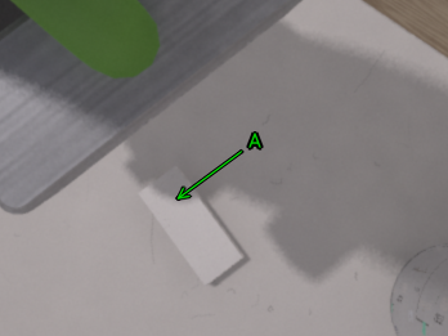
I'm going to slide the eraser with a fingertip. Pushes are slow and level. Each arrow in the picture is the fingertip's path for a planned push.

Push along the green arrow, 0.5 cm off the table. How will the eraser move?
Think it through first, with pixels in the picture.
The push goes from [241, 151] to [178, 198].
In the picture, it goes mostly left.
The center of mass is at [192, 225].
The push's line passes above the center of mass.
Pushing left, above the center of mass, turns it counterclockwise.
Answer: It slides, and turns counterclockwise by about 25° (seen from above).
